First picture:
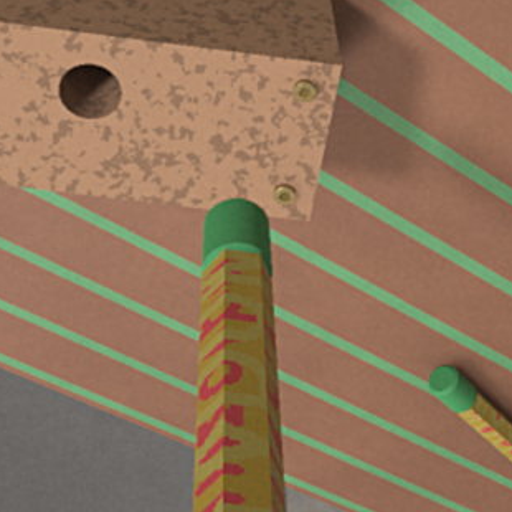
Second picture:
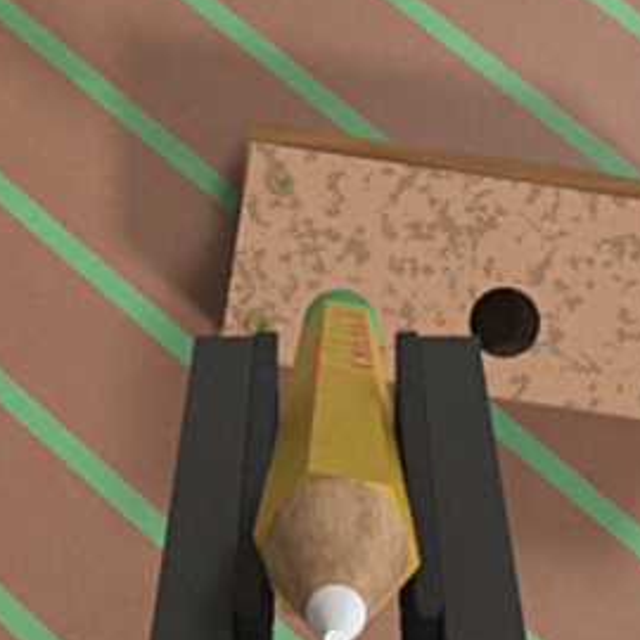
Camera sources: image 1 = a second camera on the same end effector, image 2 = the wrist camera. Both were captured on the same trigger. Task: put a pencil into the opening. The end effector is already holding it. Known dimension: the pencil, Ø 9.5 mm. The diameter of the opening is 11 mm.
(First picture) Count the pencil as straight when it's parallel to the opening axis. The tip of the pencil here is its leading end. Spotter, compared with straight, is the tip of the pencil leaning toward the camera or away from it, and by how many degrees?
Away from the camera, 4°
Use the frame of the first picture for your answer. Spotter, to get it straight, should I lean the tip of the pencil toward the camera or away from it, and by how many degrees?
Toward the camera, 4°
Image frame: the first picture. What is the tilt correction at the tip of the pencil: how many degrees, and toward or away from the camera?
4° toward the camera
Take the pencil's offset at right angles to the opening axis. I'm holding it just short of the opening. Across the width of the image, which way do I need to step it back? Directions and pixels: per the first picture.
To the left.
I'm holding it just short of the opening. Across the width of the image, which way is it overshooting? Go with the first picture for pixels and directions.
To the right.
